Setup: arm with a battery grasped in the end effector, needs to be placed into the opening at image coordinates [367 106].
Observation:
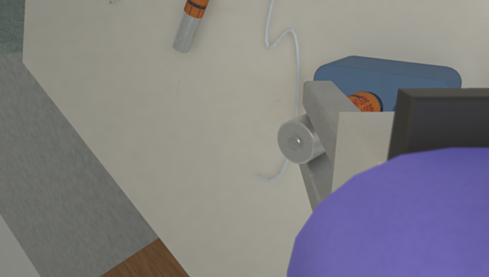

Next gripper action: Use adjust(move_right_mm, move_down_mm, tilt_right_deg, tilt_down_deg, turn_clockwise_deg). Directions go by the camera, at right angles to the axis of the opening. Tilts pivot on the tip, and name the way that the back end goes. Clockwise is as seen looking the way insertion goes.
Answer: adjust(-9.8, 10.7, 6, 0, 0)
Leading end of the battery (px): (363, 108)
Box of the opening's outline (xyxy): [352, 91, 383, 121]
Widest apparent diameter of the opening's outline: 31 px
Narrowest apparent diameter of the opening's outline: 29 px
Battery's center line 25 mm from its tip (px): (342, 118)
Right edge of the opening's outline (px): (383, 109)
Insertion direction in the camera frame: [0.60, -0.30, 0.74]
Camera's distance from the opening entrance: 26.1 cm
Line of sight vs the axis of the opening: 23.3 degrees
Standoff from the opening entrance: 40 mm
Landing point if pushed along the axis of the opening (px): (384, 94)
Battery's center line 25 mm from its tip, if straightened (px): (346, 119)
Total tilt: 5.6 degrees
